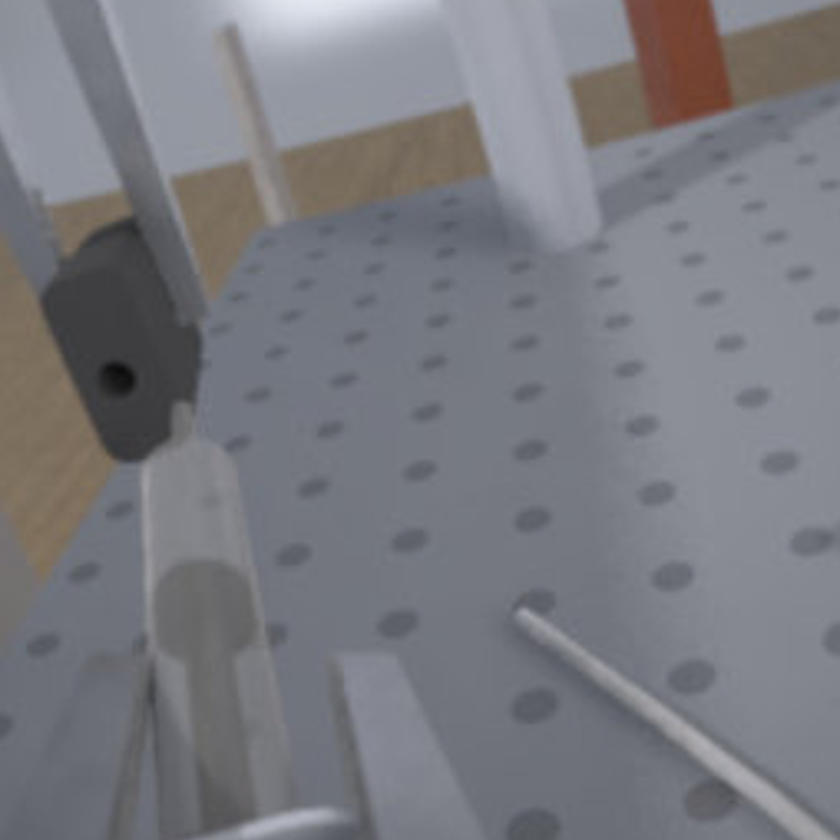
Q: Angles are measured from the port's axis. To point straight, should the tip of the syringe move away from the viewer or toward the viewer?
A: away
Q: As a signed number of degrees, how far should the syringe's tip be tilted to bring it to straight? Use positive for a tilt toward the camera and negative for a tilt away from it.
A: -8°
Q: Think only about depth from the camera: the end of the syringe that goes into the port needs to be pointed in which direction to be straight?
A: Away from the camera
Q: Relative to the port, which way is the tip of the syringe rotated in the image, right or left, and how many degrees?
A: Left, 8 degrees
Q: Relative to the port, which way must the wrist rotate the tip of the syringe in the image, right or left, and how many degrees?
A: Right, 8 degrees
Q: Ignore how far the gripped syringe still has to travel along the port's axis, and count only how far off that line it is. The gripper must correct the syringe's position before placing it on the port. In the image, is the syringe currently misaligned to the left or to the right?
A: To the right
